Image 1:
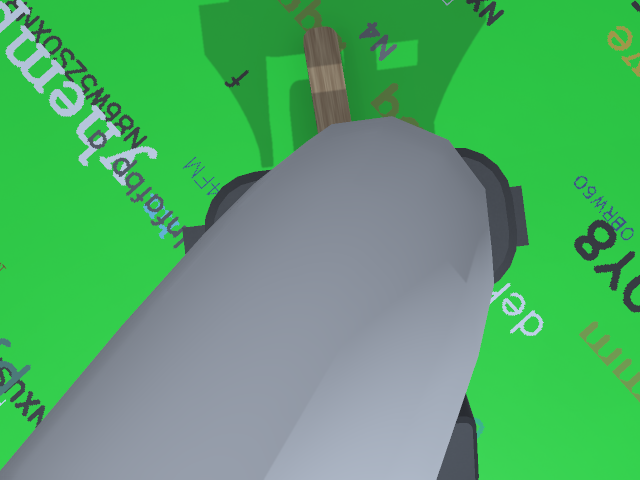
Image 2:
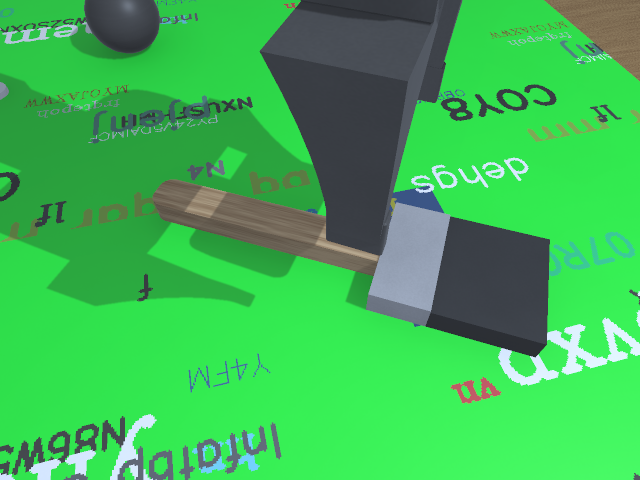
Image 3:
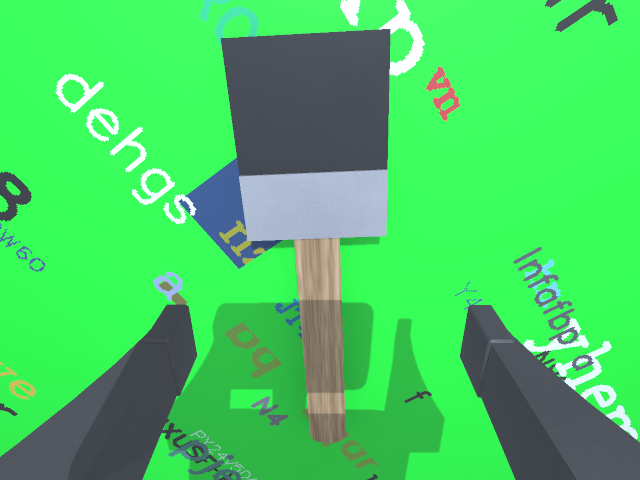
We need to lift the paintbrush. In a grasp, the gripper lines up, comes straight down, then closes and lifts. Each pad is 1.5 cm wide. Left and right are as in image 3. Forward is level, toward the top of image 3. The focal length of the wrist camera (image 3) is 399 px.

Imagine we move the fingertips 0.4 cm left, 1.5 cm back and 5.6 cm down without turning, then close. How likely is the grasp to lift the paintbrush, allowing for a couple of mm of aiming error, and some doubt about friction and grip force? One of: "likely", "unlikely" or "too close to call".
too close to call

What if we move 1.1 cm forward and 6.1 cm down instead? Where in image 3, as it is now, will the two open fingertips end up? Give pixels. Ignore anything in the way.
[236, 210] and [419, 209]

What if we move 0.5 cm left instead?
[174, 330] and [443, 331]

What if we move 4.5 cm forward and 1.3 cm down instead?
[185, 152] and [474, 150]

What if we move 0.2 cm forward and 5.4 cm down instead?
[235, 240] and [420, 239]
